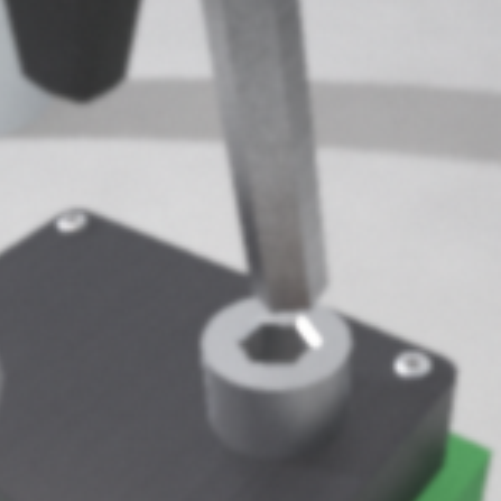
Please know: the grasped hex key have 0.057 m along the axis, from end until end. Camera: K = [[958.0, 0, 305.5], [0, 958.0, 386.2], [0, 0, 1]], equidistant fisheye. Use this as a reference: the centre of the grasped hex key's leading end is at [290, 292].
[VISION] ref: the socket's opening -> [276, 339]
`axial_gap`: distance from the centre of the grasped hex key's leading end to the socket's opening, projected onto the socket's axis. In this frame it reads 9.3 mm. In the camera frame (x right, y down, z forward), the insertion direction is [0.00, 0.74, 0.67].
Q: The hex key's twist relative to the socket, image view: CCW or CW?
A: CCW
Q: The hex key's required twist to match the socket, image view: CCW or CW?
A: CW
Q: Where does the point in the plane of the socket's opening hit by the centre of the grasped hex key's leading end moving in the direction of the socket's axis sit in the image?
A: [291, 355]
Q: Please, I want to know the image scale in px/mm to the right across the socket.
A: 8.3
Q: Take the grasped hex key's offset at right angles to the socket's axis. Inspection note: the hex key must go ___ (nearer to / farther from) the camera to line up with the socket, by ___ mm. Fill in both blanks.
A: Farther from, 3 mm
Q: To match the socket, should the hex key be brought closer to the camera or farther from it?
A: Farther
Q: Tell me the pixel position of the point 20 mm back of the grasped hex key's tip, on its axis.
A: [270, 145]
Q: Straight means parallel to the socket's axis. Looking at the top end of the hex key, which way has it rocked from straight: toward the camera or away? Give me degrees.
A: Toward the camera, 7°
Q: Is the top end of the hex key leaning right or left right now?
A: Left
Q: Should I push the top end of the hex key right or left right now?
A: Right
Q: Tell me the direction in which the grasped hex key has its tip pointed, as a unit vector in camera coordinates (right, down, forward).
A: [0.09, 0.65, 0.75]
